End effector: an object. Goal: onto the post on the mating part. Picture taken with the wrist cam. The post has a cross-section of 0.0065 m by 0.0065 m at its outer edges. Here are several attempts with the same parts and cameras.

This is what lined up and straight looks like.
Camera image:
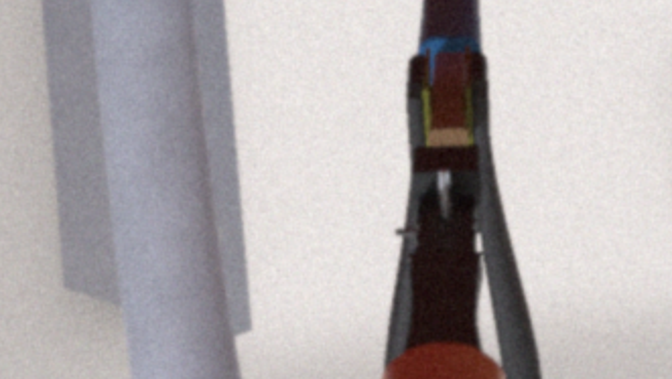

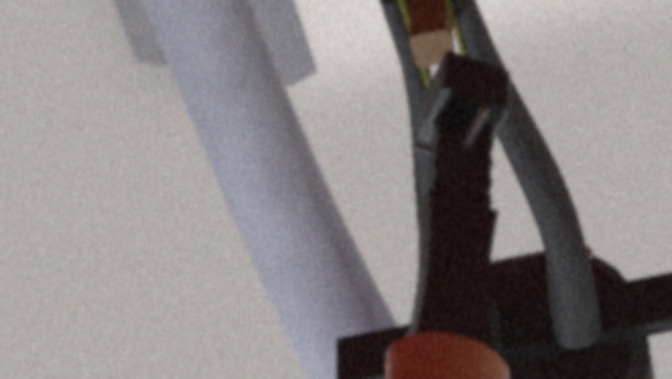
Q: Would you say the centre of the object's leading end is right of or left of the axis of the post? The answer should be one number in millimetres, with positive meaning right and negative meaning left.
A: 4.8
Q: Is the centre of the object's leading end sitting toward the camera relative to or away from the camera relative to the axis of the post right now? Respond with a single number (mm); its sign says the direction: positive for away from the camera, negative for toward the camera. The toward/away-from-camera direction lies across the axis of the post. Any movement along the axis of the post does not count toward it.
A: 0.5
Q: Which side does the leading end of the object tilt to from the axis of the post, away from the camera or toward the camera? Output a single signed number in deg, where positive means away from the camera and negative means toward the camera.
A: 0
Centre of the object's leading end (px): (466, 84)

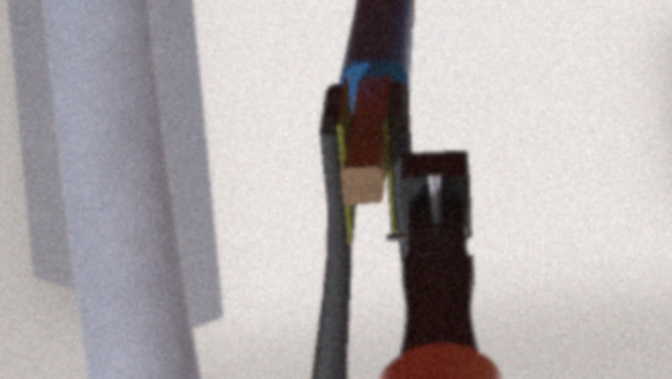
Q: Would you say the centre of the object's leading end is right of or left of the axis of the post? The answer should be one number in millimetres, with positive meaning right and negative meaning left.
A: 11.6
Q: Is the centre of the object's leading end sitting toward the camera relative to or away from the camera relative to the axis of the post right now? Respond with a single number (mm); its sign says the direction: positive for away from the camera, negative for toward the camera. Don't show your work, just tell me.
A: -1.8
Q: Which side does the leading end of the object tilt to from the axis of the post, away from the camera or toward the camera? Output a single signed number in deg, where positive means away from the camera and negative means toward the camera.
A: 2
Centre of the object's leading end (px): (436, 180)

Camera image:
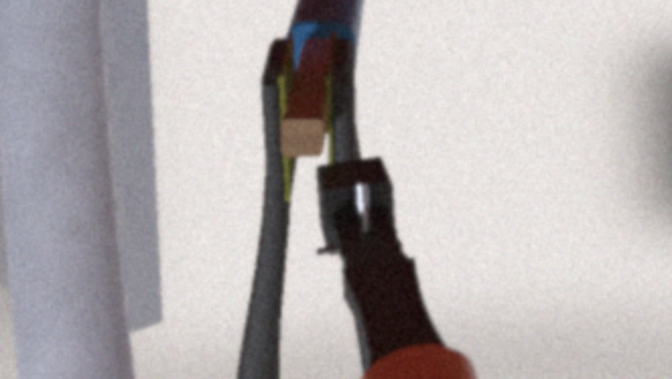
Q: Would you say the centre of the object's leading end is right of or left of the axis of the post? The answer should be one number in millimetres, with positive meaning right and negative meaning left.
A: 8.8
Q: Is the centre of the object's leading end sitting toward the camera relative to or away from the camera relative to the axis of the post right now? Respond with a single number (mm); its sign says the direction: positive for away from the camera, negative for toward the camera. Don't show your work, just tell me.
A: 7.0
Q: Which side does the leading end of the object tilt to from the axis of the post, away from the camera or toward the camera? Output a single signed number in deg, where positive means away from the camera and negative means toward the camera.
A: 4
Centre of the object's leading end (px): (351, 190)

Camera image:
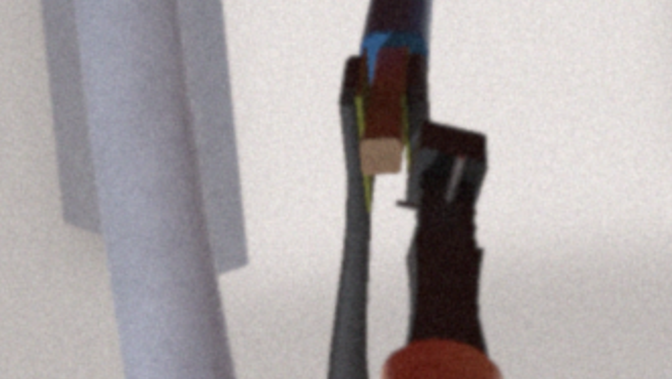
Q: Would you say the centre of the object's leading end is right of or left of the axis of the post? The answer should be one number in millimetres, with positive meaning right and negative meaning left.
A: 10.5
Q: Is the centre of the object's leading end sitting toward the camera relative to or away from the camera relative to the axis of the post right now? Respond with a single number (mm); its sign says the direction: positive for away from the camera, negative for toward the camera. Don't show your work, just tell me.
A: -3.3
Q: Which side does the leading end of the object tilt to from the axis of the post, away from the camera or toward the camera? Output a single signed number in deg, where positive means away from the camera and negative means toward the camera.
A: 0
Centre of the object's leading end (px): (446, 154)

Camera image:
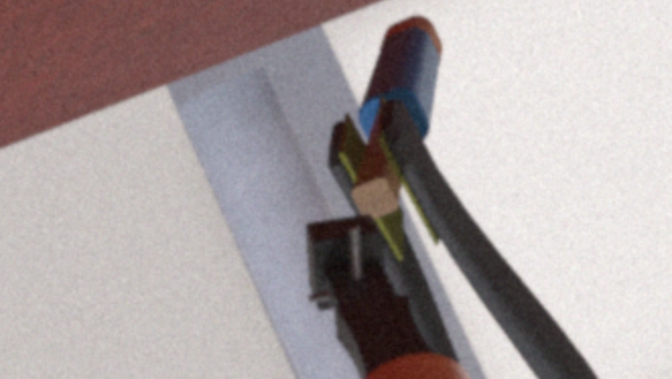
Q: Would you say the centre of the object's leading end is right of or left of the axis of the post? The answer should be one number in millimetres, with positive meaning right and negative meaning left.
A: -3.3
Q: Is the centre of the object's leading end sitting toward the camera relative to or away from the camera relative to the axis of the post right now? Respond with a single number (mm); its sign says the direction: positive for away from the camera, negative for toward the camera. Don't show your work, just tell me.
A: 2.8
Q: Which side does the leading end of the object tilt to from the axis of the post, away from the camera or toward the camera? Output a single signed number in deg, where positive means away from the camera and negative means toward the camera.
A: 12
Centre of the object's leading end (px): (340, 250)

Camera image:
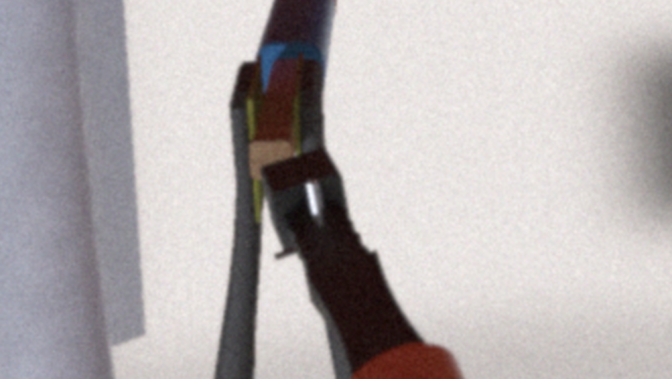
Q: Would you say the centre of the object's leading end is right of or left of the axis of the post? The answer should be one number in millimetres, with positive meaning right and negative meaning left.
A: 5.0
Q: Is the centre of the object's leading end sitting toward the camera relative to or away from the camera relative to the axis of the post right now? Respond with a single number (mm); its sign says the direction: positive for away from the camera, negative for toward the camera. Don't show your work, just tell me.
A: 0.3
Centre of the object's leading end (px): (298, 185)

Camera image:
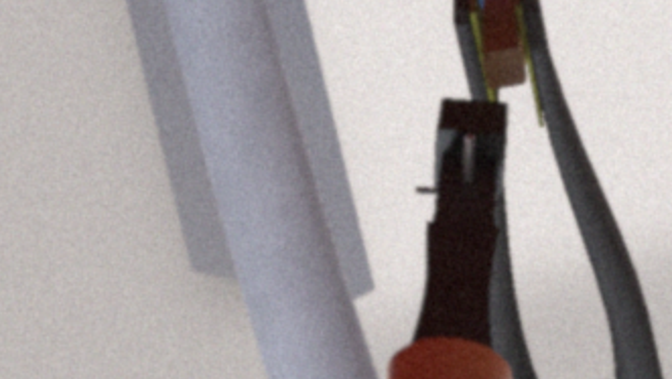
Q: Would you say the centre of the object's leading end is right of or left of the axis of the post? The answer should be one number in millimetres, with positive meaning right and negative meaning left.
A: -5.1
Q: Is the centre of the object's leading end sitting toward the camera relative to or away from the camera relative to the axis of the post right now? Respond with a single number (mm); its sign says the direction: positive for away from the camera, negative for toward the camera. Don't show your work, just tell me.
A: 7.6
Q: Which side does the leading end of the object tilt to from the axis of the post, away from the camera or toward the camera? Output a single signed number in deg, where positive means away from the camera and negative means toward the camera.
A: -5
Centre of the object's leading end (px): (473, 127)
